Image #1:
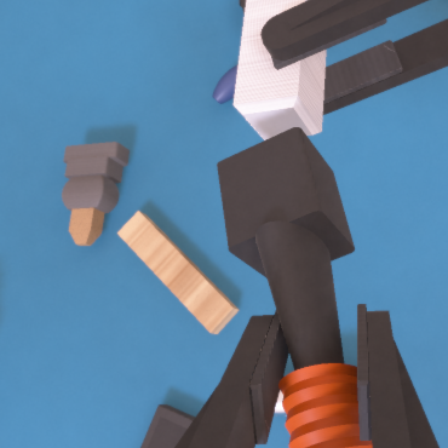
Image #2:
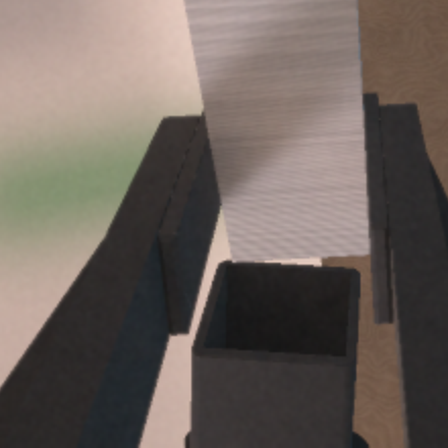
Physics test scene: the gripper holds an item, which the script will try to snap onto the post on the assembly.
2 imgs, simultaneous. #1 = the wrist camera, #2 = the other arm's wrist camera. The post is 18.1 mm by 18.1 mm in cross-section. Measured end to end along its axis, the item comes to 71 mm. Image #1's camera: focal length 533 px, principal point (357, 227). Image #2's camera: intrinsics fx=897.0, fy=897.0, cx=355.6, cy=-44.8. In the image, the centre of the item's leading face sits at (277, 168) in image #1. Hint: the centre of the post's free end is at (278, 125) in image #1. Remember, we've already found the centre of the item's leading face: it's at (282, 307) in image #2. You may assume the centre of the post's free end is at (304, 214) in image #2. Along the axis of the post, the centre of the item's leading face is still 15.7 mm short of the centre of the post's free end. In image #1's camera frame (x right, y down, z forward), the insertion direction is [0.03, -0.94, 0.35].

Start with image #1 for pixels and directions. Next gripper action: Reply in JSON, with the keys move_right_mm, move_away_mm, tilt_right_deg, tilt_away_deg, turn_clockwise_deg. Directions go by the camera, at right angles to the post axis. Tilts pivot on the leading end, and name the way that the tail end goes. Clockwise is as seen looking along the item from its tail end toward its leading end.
{"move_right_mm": -0.8, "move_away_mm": 5.4, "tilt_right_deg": -13, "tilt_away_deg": 14, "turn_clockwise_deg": 3}
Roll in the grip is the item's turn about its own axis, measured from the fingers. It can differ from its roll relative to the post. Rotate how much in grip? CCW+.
-19°
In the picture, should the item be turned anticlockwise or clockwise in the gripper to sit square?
clockwise
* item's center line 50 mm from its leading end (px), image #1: (318, 357)
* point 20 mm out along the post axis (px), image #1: (272, 192)
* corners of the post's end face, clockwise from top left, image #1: (242, 114), (293, 107), (312, 135), (265, 141)
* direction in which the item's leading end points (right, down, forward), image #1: [-0.24, -0.83, 0.51]
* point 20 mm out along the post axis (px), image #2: (315, 306)
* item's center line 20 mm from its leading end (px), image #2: (278, 422)
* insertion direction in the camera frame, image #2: [-0.05, -0.85, -0.53]
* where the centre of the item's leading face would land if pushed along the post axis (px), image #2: (271, 234)
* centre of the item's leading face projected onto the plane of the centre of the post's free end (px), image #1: (282, 114)
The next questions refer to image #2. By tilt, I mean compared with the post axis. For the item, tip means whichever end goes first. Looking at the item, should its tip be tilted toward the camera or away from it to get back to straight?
toward
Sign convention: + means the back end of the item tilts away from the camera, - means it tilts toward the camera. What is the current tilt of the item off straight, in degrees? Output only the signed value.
-17
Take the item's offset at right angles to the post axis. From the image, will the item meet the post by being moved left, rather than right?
No
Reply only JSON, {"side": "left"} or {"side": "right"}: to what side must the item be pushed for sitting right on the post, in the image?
{"side": "right"}
